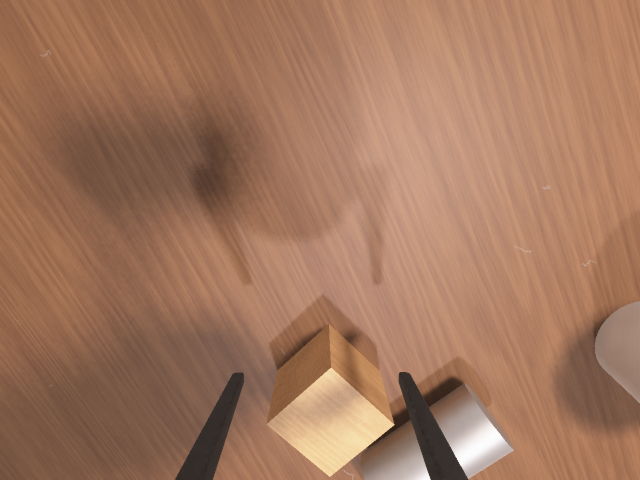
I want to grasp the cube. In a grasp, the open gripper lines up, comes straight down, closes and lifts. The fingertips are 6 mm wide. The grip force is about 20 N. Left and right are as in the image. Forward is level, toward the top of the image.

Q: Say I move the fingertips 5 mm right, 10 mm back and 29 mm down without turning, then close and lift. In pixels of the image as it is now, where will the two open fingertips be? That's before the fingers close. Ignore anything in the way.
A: (266, 359) and (394, 358)

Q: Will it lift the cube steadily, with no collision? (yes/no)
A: no
